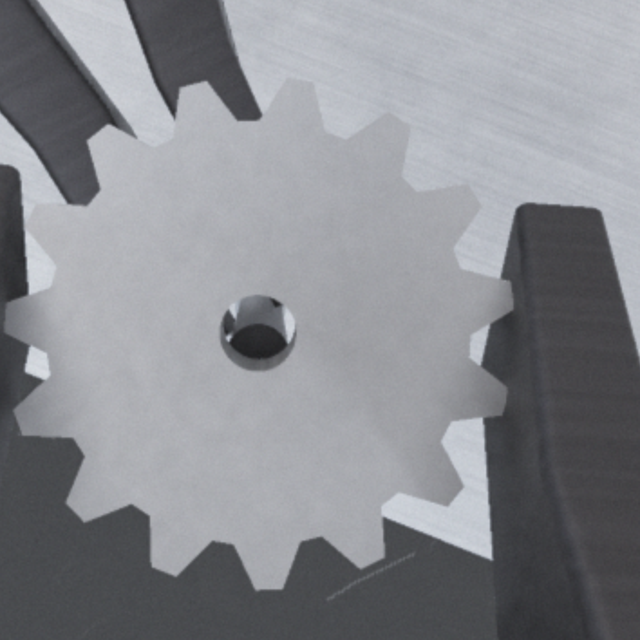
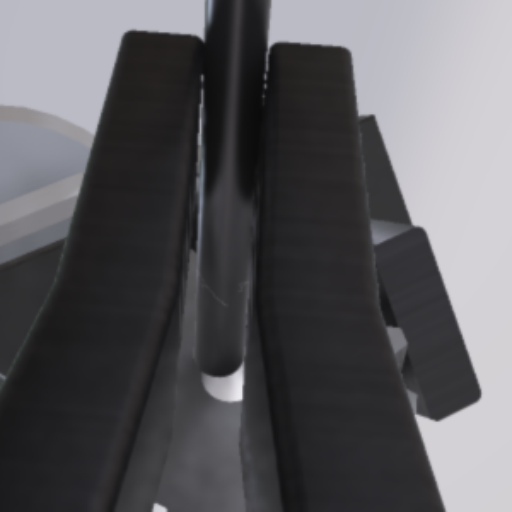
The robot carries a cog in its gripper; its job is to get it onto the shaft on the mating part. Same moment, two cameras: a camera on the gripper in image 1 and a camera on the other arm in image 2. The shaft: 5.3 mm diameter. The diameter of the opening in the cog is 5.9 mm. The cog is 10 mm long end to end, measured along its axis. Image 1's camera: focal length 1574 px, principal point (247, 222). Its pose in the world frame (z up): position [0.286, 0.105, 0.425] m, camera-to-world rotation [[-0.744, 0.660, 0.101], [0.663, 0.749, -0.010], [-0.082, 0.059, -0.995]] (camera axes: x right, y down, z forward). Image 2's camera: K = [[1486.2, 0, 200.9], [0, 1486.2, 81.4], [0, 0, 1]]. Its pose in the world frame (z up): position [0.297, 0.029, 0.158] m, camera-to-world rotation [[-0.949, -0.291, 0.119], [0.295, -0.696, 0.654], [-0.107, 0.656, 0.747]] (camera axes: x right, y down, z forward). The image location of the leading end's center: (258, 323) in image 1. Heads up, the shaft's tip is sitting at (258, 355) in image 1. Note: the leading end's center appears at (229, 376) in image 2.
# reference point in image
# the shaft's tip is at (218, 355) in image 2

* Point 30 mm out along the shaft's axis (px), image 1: (255, 398)
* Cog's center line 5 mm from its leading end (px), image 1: (258, 328)
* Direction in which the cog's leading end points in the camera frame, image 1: [0.02, -0.01, 1.00]
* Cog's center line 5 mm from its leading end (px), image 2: (227, 401)
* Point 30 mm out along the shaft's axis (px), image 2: (211, 488)
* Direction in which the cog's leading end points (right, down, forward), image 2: [0.03, -0.67, -0.74]
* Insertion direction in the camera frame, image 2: [0.02, -0.67, -0.74]
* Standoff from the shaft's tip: 0.0003 m
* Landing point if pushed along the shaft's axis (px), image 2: (229, 375)
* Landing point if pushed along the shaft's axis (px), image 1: (258, 323)

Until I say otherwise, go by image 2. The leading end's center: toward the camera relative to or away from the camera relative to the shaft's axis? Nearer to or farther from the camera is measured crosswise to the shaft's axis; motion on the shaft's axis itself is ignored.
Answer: Toward

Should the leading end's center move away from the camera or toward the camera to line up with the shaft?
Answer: Away

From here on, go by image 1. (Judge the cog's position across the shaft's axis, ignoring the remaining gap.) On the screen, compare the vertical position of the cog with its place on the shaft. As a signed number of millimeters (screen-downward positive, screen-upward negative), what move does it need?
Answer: +2.7 mm

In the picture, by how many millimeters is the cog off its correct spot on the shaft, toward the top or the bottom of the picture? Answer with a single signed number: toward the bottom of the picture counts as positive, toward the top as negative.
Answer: -2.7 mm
